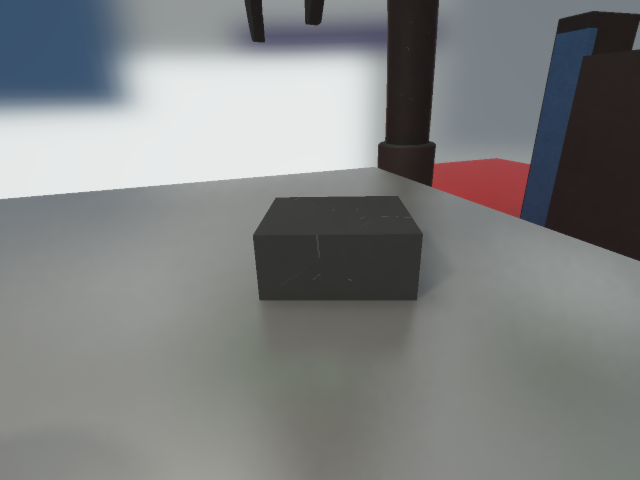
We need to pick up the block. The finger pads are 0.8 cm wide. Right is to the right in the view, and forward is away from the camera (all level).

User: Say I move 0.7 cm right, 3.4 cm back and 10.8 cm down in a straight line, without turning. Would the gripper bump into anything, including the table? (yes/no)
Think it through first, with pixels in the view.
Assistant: Path of the gripper's tip: (282, 34) to (299, 222)
Height above the table: 12.3 cm to 1.5 cm
After 9.5 cm, a finger hits the block at (332, 203).
Answer: yes
